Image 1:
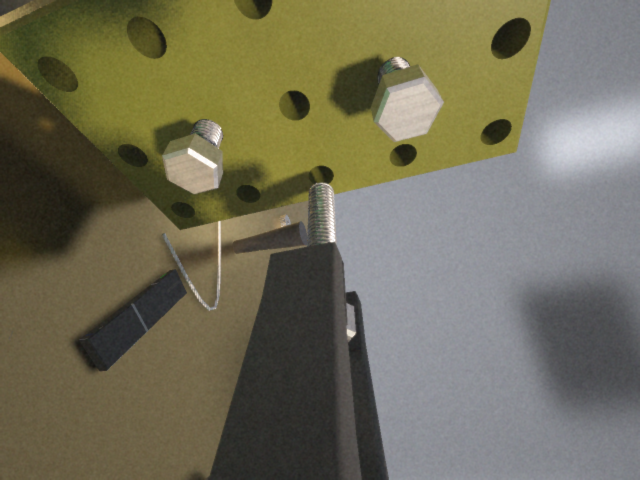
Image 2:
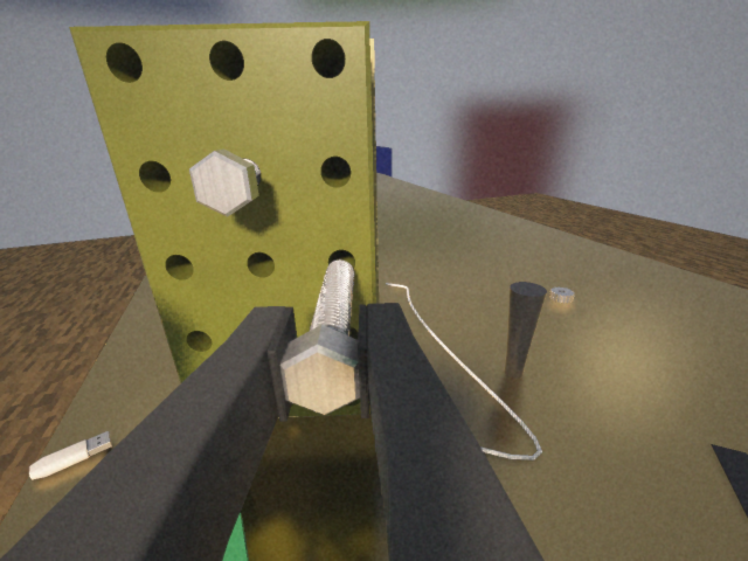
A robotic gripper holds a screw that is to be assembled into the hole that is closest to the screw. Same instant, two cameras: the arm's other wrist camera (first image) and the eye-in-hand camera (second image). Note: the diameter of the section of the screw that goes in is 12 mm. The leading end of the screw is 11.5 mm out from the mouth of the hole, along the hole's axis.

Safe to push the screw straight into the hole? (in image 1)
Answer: Yes. It's lined up and straight, so push it straight in.
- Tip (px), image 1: [321, 191]
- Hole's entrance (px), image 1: [321, 176]
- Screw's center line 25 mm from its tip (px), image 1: [321, 232]
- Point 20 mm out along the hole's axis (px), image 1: [321, 204]
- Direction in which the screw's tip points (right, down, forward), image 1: [-0.01, -0.77, 0.64]
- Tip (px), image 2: [340, 272]
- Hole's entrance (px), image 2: [341, 262]
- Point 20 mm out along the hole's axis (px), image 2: [338, 280]
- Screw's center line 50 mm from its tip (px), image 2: [328, 337]
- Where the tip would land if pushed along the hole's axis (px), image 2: [341, 262]
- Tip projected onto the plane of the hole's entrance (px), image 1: [321, 176]
